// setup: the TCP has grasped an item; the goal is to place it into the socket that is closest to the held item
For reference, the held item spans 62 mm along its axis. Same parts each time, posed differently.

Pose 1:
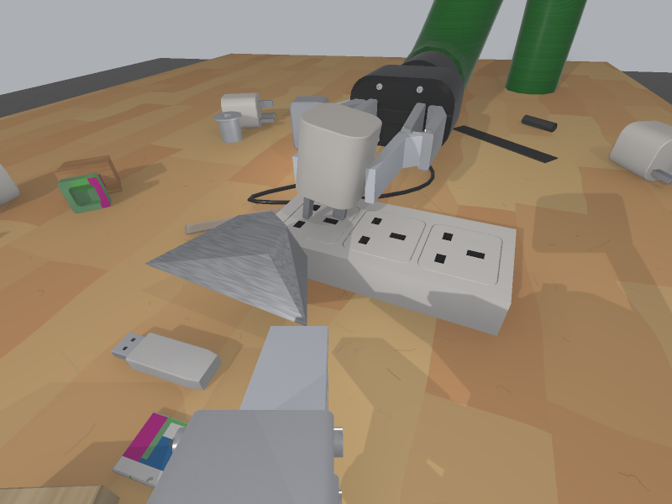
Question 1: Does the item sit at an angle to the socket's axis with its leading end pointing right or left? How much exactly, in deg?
9.1 deg left

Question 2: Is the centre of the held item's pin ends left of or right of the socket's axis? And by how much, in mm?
5.3 mm right

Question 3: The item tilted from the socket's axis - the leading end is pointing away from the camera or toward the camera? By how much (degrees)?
5.0 deg away

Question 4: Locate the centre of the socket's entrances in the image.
(320, 218)

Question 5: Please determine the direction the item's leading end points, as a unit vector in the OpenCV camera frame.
[-0.13, 0.73, 0.68]

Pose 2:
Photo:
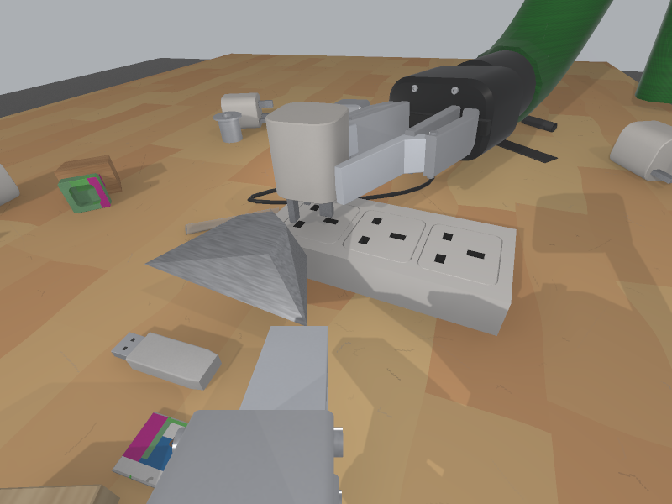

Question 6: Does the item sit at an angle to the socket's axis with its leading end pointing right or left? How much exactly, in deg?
0.0 deg

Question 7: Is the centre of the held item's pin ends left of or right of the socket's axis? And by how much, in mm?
2.7 mm left

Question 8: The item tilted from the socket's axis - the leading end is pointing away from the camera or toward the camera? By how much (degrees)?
0.0 deg

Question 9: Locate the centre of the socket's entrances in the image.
(320, 218)

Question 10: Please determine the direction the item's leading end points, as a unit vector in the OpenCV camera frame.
[0.03, 0.78, 0.62]

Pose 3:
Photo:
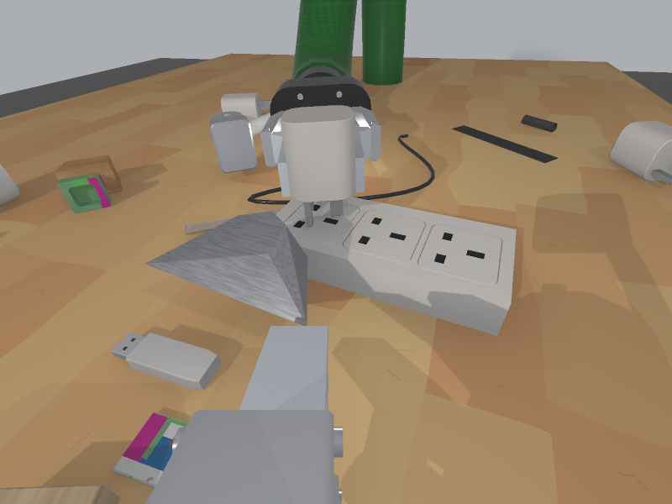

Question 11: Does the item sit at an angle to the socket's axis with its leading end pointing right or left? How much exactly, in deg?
0.8 deg right

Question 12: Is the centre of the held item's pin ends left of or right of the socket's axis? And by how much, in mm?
3.2 mm right

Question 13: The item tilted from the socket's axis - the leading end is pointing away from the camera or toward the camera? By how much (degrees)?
3.6 deg toward

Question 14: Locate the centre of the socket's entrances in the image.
(320, 218)

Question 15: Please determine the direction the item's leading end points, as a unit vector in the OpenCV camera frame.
[0.05, 0.82, 0.57]
